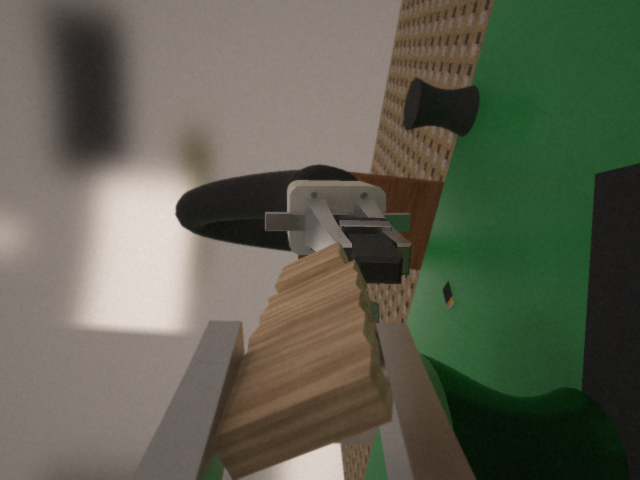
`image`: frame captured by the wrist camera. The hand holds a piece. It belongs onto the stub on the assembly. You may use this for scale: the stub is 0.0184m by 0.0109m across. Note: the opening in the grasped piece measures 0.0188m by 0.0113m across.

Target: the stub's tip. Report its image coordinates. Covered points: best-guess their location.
[379, 271]
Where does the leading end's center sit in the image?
[319, 272]
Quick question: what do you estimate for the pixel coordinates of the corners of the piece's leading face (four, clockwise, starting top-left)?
[282, 266], [339, 240], [357, 279], [301, 303]
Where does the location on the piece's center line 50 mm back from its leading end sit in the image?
[311, 332]
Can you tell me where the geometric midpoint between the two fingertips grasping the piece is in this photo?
[308, 343]
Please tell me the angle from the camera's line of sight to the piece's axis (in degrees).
17°
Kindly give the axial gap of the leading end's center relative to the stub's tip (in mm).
4.5 mm
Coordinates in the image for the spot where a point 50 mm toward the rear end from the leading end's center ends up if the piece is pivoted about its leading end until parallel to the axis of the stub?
[319, 333]
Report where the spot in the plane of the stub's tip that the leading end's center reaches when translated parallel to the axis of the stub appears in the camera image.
[320, 269]
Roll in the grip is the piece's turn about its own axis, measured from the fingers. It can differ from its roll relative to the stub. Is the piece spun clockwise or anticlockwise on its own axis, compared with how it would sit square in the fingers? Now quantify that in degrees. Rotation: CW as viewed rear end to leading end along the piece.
Anticlockwise, 27°
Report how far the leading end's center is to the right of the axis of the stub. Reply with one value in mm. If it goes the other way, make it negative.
-21.8
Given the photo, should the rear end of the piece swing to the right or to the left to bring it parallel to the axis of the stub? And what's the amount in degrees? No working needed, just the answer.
Right, 2°
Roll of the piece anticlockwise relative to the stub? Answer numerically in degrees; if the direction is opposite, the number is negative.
27
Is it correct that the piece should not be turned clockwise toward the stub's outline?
No
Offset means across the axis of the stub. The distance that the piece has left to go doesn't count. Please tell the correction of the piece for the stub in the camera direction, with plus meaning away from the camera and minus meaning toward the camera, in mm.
+6.2 mm
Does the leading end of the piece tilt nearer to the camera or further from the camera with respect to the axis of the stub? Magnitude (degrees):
Further, 1°
